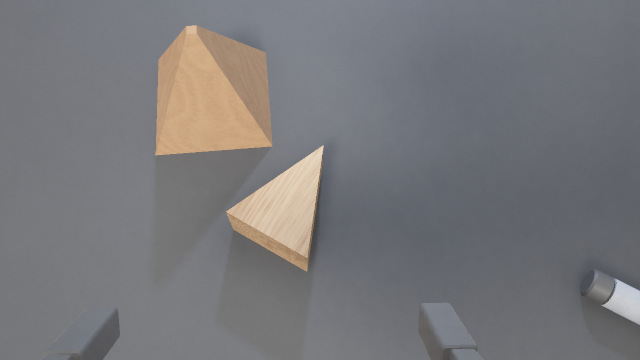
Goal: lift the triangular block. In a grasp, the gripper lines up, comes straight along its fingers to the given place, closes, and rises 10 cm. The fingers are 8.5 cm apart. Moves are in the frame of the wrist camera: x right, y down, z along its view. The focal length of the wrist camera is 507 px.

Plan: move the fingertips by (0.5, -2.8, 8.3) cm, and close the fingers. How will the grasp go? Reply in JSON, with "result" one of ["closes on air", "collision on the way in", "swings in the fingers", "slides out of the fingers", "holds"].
{"result": "holds"}
